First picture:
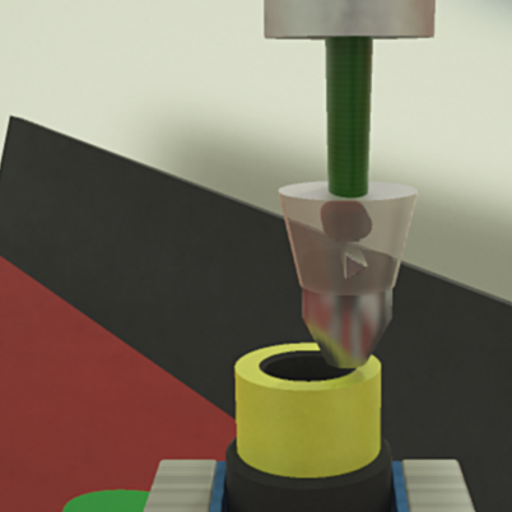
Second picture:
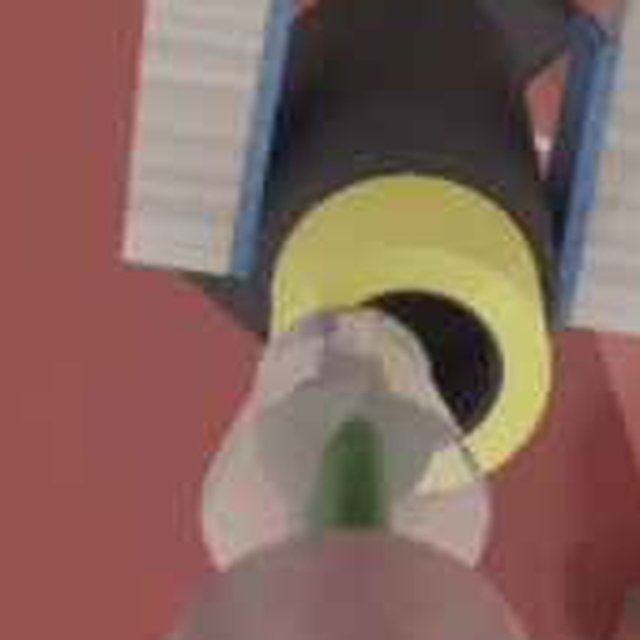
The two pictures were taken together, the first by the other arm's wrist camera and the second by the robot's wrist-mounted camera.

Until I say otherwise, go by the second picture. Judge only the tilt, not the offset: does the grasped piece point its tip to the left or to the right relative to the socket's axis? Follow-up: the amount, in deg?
0.1 deg left

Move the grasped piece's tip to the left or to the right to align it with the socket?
right

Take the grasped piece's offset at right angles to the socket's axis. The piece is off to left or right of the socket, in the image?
Left

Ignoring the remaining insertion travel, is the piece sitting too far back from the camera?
No.

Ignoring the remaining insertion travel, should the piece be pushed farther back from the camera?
Yes.
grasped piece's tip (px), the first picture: (346, 361)
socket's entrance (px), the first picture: (308, 364)
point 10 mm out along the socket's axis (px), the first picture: (307, 285)
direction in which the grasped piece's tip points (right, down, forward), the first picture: [0.00, 0.97, 0.25]
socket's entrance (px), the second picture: (410, 373)
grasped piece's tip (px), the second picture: (343, 340)
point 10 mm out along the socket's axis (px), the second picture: (414, 454)
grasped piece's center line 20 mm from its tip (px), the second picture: (345, 508)
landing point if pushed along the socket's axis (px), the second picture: (343, 331)
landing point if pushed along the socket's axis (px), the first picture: (346, 370)
